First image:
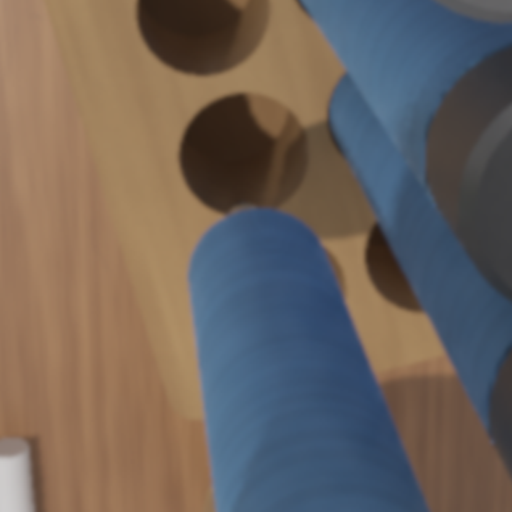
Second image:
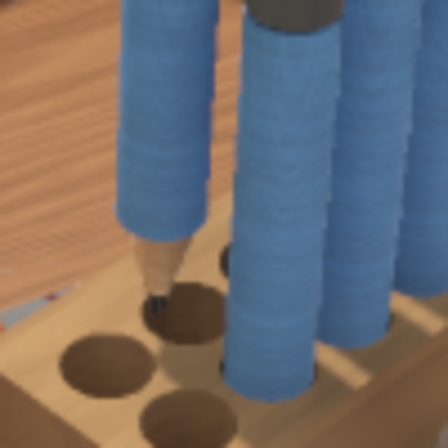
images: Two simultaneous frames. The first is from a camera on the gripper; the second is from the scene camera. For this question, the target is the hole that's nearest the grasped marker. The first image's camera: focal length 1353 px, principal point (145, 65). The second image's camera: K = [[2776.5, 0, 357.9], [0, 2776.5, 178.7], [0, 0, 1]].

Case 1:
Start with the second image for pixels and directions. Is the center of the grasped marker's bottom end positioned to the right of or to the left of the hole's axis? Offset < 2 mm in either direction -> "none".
left
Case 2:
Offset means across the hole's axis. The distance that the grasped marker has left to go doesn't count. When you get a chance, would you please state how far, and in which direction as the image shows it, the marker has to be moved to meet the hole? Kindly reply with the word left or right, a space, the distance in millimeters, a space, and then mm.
right 6.5 mm
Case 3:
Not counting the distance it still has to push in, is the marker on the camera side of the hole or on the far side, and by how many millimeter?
On the camera side, 3.1 mm.
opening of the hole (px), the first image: (244, 155)
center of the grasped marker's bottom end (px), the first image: (241, 207)
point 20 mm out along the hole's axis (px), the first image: (255, 198)
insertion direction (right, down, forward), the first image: [-0.01, -0.23, 0.97]
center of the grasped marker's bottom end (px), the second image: (157, 311)
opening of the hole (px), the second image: (188, 313)
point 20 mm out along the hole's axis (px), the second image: (191, 240)
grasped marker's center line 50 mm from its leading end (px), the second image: (165, 122)
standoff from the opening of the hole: 3.1 mm
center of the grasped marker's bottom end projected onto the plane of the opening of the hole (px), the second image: (156, 322)
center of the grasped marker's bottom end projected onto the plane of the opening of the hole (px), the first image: (239, 200)
